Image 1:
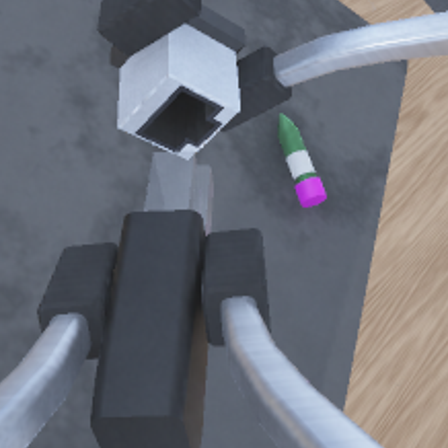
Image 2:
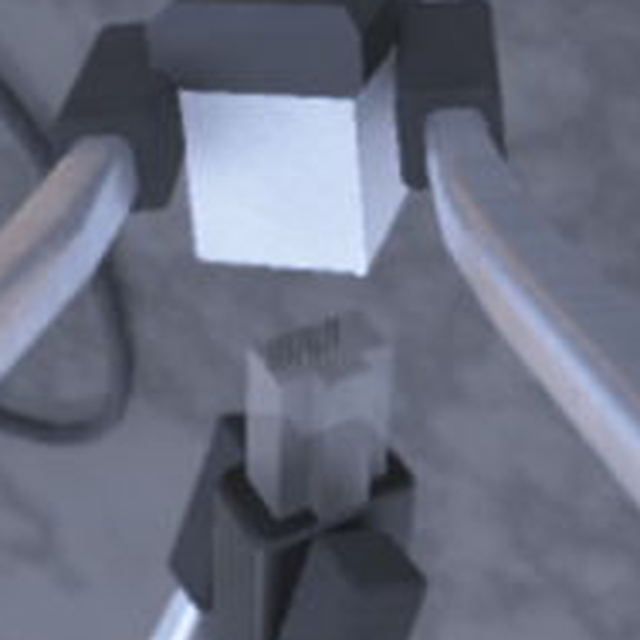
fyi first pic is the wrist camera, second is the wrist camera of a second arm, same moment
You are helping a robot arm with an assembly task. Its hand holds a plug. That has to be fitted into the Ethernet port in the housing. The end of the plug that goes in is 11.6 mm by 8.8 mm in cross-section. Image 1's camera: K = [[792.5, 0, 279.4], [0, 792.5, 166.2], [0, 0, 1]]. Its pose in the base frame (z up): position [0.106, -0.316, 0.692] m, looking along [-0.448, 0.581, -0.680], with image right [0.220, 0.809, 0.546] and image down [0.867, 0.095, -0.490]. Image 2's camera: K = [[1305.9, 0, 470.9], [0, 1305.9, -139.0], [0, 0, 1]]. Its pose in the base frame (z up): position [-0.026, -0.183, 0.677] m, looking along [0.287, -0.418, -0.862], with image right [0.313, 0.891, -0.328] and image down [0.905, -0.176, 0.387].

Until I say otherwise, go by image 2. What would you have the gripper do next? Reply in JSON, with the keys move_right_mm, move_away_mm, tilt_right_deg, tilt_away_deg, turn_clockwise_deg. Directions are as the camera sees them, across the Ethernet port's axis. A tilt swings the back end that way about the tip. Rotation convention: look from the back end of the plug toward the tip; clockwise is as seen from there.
{"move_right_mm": 0.1, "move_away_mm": -0.1, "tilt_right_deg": 6, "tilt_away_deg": -2, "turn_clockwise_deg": 43}
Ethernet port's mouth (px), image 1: x=178, y=120
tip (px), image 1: x=178, y=176
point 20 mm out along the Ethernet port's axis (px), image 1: x=180, y=210
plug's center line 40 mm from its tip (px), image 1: x=152, y=398
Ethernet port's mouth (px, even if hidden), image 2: x=311, y=220
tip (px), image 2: x=321, y=343
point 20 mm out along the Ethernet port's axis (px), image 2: x=328, y=409
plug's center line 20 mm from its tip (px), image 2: x=314, y=518
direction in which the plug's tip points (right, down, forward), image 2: [0.06, -0.96, -0.28]
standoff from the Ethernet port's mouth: 12.9 mm
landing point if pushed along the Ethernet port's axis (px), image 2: x=310, y=219
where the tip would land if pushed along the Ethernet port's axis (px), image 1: x=178, y=120
